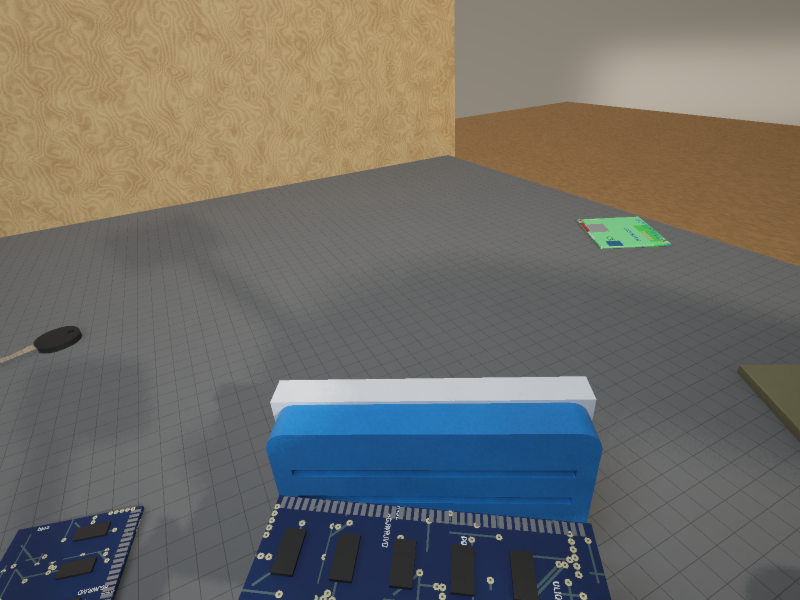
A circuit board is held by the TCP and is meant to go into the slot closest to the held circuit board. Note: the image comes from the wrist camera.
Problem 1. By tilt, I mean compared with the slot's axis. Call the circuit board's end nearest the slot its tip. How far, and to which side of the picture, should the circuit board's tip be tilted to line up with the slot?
3° to the left
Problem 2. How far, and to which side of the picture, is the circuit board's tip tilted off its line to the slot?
3° to the right
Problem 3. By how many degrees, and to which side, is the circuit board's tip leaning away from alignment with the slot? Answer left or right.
3 degrees, right
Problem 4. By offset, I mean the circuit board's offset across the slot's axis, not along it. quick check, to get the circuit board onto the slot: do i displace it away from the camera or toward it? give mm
away from the camera, 3 mm
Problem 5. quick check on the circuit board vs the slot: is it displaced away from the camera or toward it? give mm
toward the camera, 3 mm
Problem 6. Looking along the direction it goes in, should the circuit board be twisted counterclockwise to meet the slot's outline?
Yes.
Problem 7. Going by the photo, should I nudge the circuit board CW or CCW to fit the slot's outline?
Nudge it 3° CCW.
